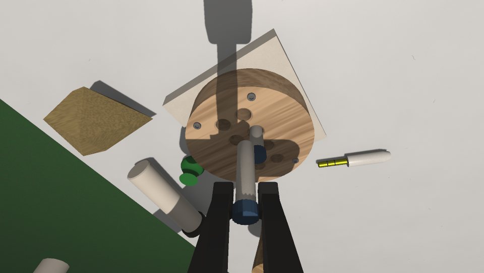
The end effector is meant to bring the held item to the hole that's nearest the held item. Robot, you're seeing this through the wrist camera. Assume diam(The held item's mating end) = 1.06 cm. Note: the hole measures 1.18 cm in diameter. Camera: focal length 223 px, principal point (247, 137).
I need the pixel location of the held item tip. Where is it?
(245, 145)
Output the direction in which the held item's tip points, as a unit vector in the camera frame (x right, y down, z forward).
[-0.01, -0.66, 0.75]
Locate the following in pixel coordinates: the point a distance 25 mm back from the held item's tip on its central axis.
(245, 176)
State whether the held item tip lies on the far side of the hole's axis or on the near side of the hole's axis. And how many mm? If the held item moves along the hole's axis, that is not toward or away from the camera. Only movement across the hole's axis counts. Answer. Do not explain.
far side, 0.2 mm
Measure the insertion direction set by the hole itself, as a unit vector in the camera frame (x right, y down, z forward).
[0.00, -0.66, 0.75]
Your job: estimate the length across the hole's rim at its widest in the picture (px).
16 px
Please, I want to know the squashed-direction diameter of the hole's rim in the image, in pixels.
13 px
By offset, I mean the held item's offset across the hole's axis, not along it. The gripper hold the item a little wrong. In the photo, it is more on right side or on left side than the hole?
Right side
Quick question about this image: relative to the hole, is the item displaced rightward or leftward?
It's displaced rightward.
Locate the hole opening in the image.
(243, 115)
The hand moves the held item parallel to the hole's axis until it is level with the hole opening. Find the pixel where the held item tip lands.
(245, 116)
